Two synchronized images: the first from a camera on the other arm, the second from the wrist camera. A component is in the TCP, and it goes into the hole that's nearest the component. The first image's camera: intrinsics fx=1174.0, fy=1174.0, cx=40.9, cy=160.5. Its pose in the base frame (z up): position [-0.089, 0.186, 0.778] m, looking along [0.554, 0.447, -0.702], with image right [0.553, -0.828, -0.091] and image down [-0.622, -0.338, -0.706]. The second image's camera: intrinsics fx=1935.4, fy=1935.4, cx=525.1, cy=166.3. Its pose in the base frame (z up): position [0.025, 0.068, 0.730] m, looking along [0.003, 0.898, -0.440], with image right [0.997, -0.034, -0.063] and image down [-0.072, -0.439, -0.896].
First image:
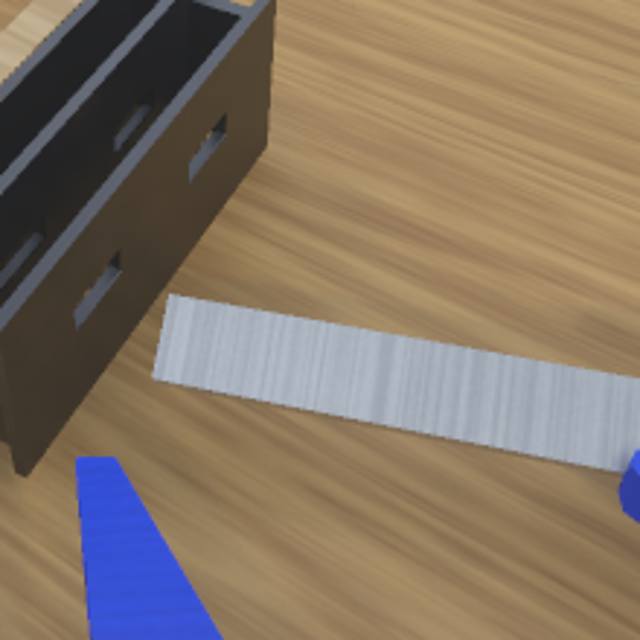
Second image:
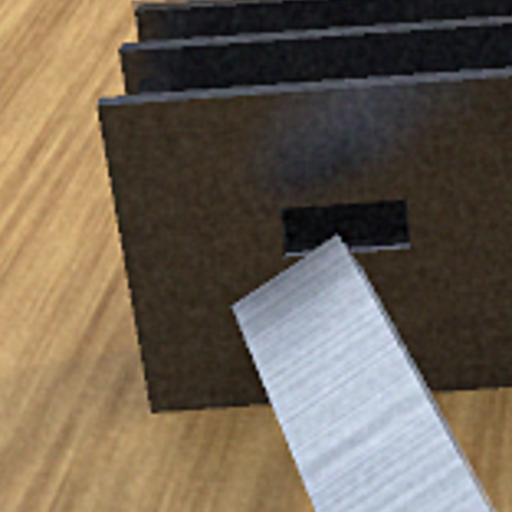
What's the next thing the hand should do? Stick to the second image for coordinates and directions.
Tilt the component's back end 16.3° left and 3.6° away from the camera, pivoting on its leading end. Roll it 25.2° clockwise, as seen from its back end. Shift the component 4.1 mm right. Then guide it straight in.
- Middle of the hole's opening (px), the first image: (98, 288)
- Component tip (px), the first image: (162, 339)
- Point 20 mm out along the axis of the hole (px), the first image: (212, 340)
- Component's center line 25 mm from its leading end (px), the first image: (332, 371)
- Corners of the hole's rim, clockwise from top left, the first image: (120, 249), (121, 270), (77, 328), (74, 307)
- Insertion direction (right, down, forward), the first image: [-0.83, -0.34, 0.45]
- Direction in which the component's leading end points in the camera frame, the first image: [-0.95, -0.15, 0.27]
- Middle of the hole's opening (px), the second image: (344, 228)
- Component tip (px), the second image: (297, 287)
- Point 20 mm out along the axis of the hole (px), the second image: (334, 322)
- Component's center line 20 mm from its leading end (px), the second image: (344, 385)
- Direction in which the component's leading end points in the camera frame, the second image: [-0.32, -0.40, 0.86]
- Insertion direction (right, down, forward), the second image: [-0.03, -0.44, 0.90]
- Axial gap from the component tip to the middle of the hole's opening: 13.8 mm
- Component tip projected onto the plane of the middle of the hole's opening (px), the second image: (306, 224)
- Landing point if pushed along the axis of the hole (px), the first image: (84, 302)
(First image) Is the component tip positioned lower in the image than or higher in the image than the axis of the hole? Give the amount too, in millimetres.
Lower, 3.0 mm
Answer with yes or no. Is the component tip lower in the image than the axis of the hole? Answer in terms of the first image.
Yes
